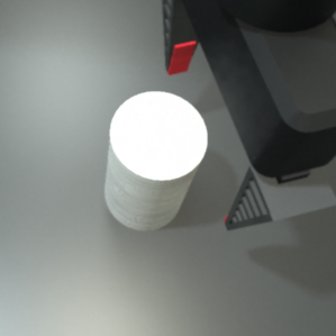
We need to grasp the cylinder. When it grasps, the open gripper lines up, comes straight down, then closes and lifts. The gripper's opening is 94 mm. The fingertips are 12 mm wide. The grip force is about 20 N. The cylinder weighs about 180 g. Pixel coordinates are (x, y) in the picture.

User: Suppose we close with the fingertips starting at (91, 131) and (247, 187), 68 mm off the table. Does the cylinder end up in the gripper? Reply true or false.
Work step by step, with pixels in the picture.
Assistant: Way in: clear.
The fingers overlap it by 26 mm from their tips.
Width at the pads: 51 mm
Once gripped, the pads press on it head-on.
Weight: about 180 g
Center of mass: (150, 166), 1 mm horizontally from the middle of where it's gripped
The pads can hold that.
Answer: true
